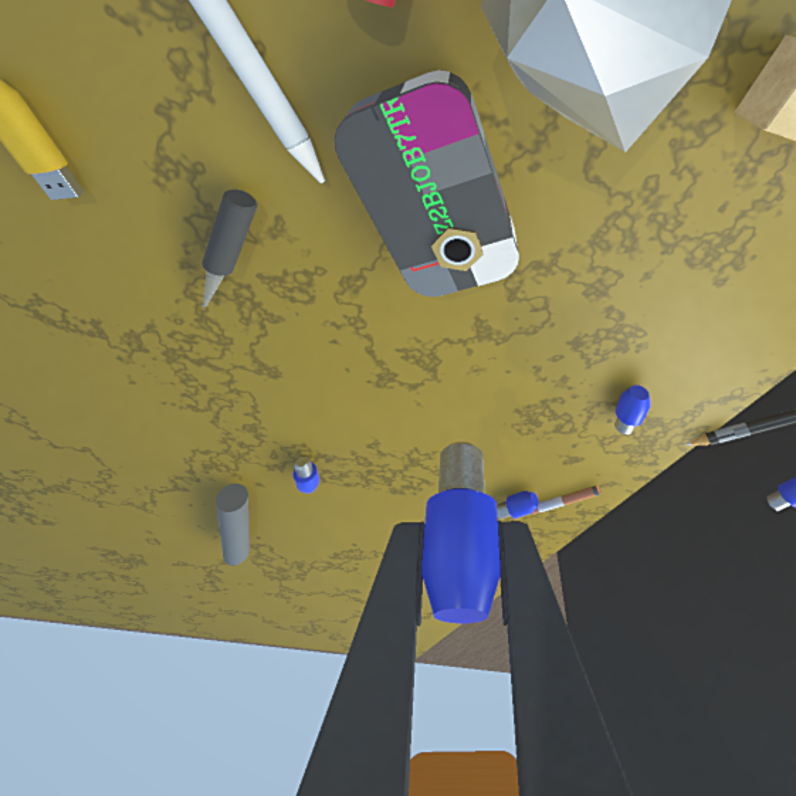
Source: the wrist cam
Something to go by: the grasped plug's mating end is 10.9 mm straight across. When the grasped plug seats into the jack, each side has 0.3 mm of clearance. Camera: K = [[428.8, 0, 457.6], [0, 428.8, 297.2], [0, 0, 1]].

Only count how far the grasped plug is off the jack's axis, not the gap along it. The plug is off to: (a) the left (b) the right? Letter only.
b
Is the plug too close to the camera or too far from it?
Too far
